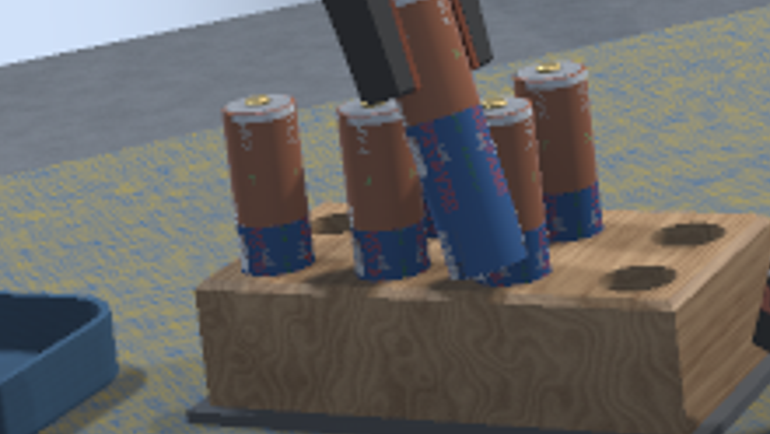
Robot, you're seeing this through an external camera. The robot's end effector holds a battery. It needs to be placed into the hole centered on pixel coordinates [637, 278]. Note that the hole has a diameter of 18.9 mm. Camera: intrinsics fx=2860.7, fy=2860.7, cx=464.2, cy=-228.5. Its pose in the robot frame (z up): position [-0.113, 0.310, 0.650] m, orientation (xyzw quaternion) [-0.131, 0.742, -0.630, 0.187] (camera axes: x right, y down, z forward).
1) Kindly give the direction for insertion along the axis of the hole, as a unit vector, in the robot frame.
[0.00, 0.00, -1.00]

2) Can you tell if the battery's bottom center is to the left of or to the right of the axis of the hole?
Left

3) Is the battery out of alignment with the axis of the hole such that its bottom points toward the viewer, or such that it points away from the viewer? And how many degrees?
Toward, 11°

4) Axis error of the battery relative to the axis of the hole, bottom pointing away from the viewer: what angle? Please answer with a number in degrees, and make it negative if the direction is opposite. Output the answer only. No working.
-11

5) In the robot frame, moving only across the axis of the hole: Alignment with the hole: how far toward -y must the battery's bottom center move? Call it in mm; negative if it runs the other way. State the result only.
33.4

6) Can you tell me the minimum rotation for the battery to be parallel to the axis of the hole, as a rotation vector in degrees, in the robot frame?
[-5, -15, 0]

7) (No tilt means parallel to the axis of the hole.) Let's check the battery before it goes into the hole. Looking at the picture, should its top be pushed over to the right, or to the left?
Right

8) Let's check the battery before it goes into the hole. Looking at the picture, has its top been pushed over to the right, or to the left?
Left

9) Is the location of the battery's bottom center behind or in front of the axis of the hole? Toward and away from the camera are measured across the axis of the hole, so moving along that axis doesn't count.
In front

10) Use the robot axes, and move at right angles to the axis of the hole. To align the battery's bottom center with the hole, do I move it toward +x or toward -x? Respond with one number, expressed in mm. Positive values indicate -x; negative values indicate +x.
20.9

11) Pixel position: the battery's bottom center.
(490, 268)

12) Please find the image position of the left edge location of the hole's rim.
(597, 282)

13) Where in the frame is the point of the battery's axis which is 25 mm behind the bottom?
(457, 162)

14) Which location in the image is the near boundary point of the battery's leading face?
(488, 274)

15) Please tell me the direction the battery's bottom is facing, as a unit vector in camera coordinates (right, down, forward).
[0.30, 0.95, -0.05]

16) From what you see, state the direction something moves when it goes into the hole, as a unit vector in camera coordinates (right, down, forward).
[0.11, 0.98, 0.14]

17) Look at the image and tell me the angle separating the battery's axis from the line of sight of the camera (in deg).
83°

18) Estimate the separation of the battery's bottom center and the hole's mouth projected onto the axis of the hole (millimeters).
13.0 mm

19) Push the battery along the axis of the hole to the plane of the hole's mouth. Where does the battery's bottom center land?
(496, 323)

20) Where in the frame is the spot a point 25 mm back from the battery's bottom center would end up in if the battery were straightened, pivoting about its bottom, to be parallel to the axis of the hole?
(478, 161)
